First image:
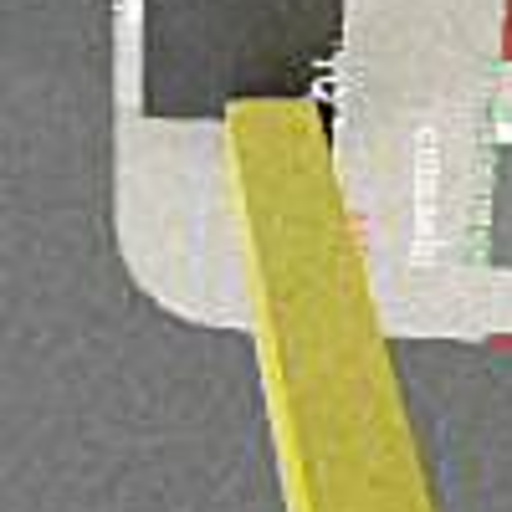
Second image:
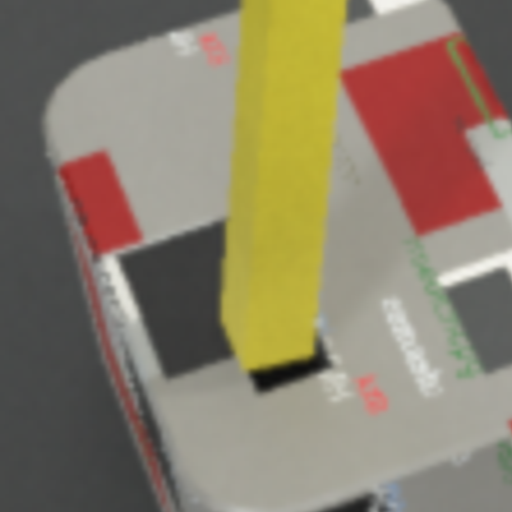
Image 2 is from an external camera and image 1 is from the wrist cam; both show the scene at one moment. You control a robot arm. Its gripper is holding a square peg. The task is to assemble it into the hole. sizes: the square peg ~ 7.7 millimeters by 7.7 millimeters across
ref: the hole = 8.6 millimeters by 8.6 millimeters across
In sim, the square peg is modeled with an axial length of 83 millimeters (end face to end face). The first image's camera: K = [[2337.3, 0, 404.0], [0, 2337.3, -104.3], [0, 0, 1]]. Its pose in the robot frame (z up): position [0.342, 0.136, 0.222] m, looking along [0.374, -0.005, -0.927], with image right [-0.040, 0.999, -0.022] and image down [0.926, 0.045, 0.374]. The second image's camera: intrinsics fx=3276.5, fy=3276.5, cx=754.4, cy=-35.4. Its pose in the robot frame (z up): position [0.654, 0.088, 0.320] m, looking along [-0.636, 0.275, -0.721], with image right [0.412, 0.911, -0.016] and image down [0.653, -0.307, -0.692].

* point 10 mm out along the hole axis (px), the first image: [275, 197]
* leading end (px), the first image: [268, 139]
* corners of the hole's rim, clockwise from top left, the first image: [235, 94], [334, 99], [331, 186], [234, 182]
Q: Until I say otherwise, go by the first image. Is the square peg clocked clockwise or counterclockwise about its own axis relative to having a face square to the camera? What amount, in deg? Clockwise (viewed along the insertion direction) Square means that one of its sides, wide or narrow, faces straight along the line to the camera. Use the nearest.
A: 13° clockwise
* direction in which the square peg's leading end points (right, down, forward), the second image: [-0.15, 0.74, 0.65]
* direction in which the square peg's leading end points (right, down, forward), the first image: [-0.16, -0.37, 0.91]
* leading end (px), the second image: [266, 336]
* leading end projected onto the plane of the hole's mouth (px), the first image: [270, 128]
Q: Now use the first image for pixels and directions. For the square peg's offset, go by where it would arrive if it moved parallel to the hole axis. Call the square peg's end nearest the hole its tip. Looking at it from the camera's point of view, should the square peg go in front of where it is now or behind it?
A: behind
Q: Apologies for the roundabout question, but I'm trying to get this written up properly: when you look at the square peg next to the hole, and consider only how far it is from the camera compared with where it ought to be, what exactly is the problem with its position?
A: It's too close to the camera
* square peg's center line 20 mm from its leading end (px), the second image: [277, 206]
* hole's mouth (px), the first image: [284, 141]
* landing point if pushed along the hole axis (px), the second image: [269, 348]
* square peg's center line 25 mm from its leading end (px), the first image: [305, 292]
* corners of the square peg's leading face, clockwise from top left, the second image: [220, 318], [289, 303], [313, 355], [243, 371]
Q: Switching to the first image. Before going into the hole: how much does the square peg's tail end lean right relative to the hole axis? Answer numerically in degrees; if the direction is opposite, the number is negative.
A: 11
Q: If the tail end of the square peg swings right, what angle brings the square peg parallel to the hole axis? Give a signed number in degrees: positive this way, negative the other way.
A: -11
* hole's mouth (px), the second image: [283, 352]
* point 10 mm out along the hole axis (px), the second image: [272, 294]
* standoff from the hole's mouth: 2.0 mm
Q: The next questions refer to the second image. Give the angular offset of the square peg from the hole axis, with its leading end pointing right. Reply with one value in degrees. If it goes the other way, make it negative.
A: -10
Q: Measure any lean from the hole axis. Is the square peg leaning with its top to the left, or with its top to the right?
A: Top to the right
